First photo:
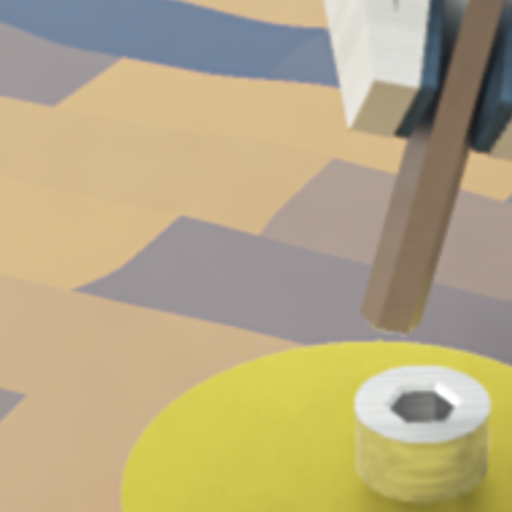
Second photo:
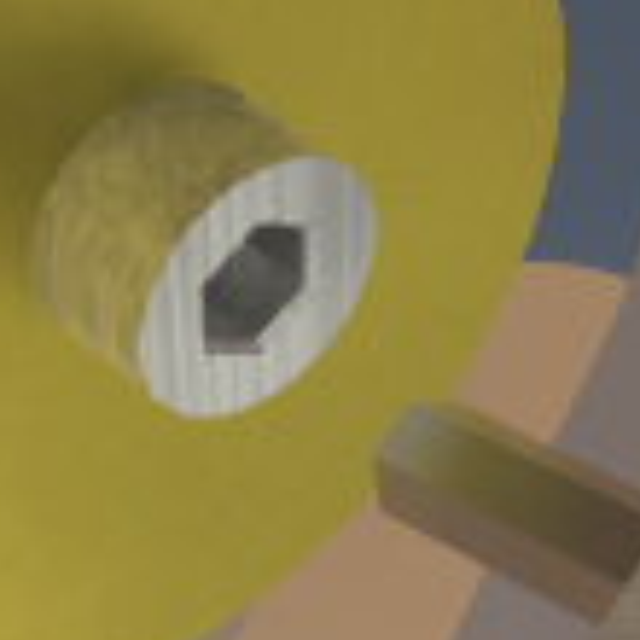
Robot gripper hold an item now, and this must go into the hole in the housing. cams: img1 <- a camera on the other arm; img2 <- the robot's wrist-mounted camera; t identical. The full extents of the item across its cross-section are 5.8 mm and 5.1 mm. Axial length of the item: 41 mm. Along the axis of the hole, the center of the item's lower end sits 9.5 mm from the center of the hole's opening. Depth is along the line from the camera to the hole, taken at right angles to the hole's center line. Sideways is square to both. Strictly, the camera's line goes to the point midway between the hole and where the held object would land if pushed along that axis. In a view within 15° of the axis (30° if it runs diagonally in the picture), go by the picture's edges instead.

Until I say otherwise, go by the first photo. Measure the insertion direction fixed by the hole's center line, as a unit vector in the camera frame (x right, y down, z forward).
[0.00, 0.84, 0.54]

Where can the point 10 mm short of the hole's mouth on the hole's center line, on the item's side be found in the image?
(423, 314)

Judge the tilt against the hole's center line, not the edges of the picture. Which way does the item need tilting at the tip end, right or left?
Right

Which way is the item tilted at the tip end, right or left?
Left

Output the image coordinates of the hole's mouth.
(422, 402)

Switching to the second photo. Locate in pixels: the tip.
(416, 453)

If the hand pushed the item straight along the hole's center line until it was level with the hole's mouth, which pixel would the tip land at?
(266, 342)

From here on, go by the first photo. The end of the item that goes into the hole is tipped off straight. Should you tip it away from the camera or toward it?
away

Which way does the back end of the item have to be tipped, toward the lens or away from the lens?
Toward the lens

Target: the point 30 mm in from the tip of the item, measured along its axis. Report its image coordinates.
(473, 22)

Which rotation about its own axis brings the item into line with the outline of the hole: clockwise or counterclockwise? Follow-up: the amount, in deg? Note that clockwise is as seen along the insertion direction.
counterclockwise, 1°

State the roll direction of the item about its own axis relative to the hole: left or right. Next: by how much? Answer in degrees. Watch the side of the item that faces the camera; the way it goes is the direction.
left, 1°

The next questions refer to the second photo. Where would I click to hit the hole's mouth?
(262, 289)

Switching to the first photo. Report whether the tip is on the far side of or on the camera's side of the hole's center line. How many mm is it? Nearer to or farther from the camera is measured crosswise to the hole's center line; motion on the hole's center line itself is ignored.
camera's side, 0.5 mm

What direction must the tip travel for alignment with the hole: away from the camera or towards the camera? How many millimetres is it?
away, 0.5 mm

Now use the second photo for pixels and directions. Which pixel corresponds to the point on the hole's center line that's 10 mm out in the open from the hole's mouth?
(422, 406)

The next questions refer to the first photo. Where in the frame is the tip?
(389, 321)

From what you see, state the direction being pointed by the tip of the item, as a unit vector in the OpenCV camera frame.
[-0.24, 0.84, 0.49]

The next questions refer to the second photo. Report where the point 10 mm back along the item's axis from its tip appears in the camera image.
(578, 536)

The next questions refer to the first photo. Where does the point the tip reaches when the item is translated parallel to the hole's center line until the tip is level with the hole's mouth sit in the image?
(389, 405)
